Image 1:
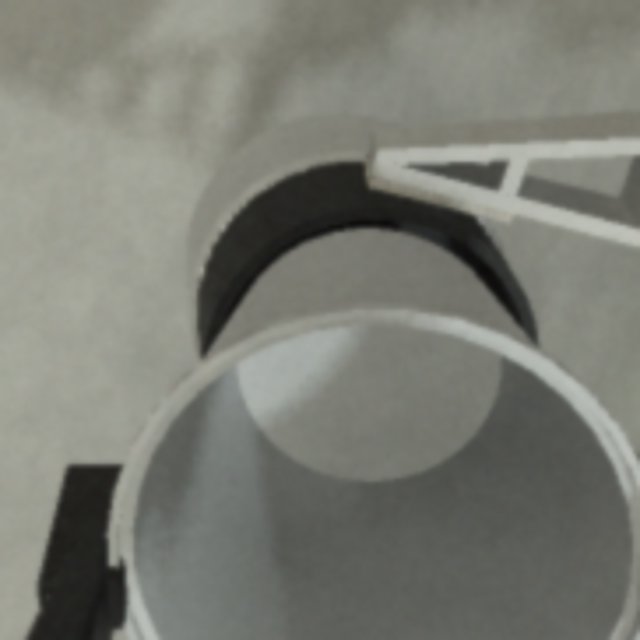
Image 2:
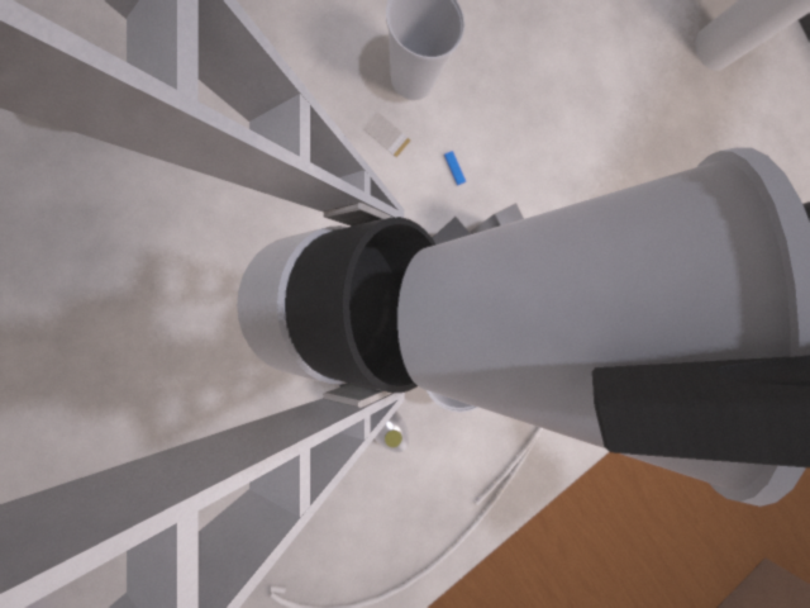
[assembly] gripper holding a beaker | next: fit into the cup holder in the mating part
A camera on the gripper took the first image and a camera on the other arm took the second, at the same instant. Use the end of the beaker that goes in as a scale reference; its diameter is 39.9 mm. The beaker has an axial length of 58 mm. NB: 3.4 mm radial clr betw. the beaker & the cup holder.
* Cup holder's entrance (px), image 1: [370, 367]
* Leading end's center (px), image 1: [367, 360]
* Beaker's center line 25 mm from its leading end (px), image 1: [371, 434]
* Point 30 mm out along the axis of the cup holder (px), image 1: [402, 459]
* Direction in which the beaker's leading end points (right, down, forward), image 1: [0.12, -0.30, 0.95]
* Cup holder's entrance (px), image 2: [409, 305]
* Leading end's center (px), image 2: [435, 318]
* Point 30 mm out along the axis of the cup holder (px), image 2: [513, 305]
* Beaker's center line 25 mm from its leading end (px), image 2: [528, 319]
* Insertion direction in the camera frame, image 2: [-0.79, 0.00, 0.61]
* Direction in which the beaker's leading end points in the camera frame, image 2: [-0.86, 0.02, 0.51]
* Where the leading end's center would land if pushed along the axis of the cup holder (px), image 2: [414, 317]
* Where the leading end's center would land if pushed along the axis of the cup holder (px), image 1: [361, 340]
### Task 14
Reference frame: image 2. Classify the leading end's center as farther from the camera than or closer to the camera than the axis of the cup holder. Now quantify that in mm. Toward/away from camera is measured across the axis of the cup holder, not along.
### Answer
2.7 mm farther
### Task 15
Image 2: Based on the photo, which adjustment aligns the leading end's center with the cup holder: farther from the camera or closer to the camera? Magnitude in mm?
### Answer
2.7 mm closer
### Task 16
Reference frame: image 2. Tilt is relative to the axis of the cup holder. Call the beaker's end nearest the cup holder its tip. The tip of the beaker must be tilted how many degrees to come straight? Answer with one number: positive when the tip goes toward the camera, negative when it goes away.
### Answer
-6.6°
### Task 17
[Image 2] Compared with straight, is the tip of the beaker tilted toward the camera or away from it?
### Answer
The tip is tilted 6.6° toward the camera.
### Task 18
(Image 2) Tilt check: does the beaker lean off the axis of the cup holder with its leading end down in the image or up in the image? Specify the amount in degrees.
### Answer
1.1° down
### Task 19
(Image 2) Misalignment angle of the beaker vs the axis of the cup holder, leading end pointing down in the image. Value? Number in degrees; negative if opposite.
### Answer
1.1
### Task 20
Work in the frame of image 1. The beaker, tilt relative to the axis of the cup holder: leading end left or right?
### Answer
Right
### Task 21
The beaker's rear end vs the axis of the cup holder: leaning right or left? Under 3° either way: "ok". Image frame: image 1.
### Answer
Left
